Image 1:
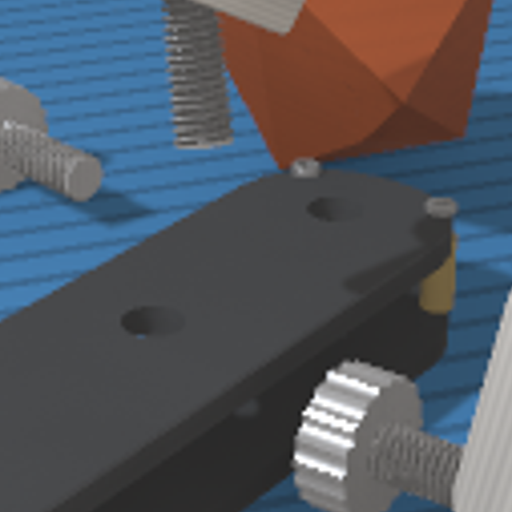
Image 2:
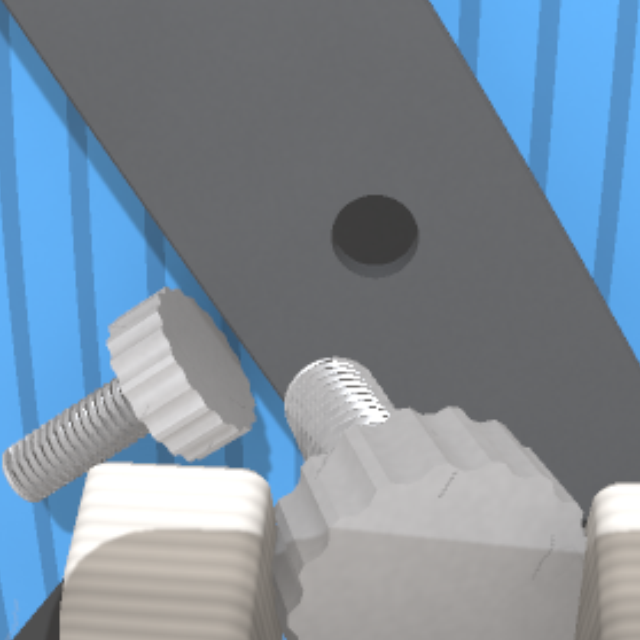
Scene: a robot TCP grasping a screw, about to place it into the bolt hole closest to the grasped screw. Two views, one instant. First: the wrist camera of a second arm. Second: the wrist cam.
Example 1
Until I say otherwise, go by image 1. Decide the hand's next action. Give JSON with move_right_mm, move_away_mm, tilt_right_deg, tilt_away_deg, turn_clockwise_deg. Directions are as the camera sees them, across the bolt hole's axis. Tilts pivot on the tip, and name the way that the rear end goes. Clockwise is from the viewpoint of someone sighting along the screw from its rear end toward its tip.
{"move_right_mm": -6.7, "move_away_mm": 1.2, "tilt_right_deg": 6, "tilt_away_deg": -15, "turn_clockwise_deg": 0}
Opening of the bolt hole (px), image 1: (153, 321)
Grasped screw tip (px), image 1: (204, 144)
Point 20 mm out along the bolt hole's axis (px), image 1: (151, 182)
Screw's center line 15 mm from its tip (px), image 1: (192, 26)
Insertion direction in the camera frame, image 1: [0.01, 0.93, 0.37]
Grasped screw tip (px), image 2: (330, 400)
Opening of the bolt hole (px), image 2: (375, 237)
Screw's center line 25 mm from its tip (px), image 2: (426, 567)
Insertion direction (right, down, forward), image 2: [-0.03, -0.43, 0.90]
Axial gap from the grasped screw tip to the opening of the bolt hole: 26 mm
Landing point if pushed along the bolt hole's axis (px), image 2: (339, 291)
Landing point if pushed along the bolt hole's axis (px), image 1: (204, 325)
